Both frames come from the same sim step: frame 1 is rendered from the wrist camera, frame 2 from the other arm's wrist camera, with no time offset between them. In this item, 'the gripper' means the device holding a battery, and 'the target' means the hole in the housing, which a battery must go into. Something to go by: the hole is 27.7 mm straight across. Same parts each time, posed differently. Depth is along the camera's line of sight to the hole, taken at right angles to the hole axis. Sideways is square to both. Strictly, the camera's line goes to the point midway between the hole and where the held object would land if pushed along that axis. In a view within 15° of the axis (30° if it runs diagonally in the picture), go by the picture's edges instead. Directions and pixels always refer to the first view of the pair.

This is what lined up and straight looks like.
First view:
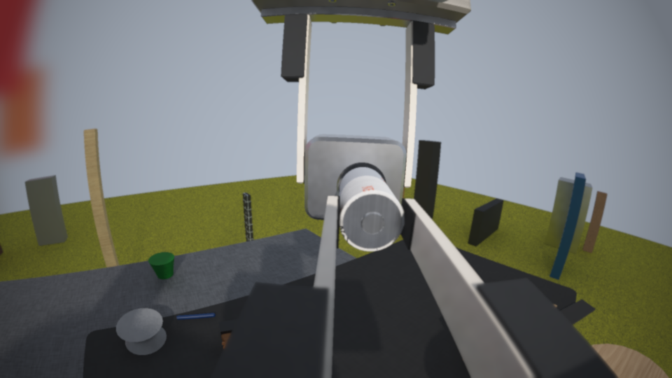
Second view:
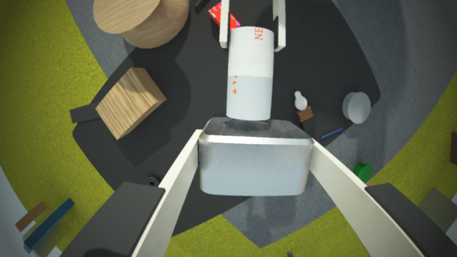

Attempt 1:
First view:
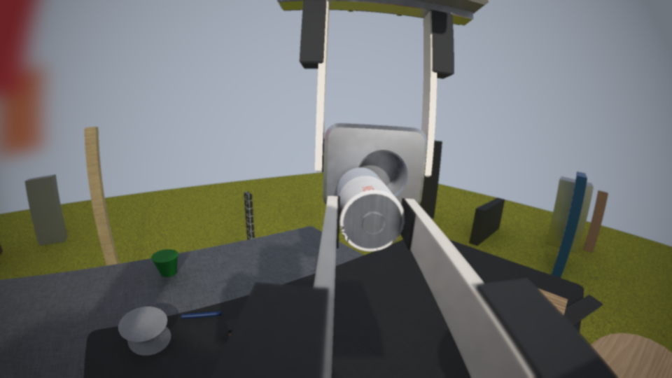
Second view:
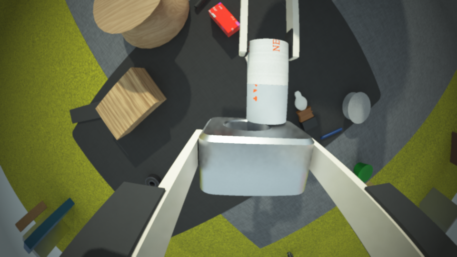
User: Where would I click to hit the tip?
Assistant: (359, 189)

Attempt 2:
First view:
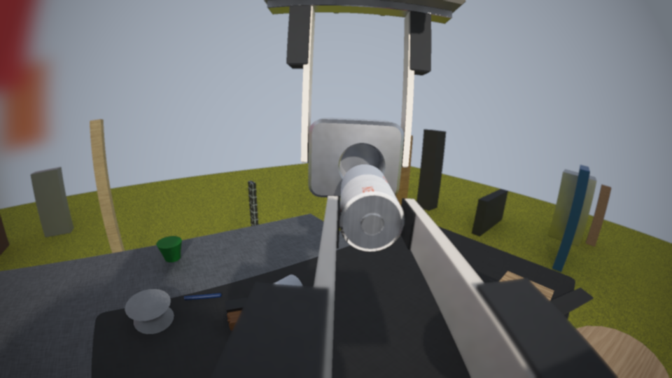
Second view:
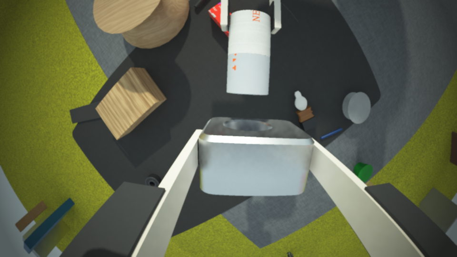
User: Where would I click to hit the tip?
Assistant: (364, 186)

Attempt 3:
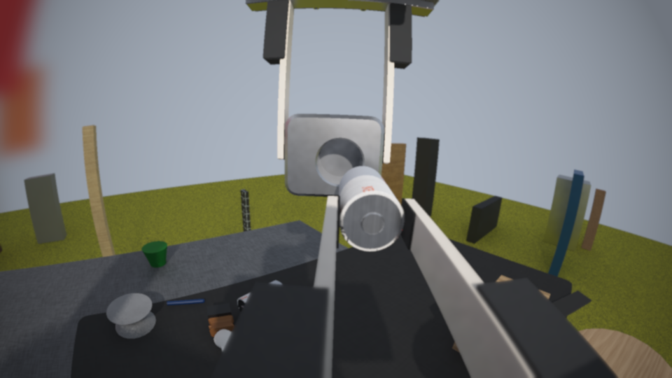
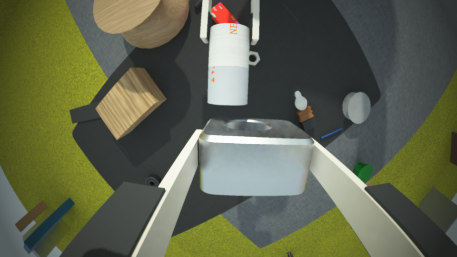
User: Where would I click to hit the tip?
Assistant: (361, 188)
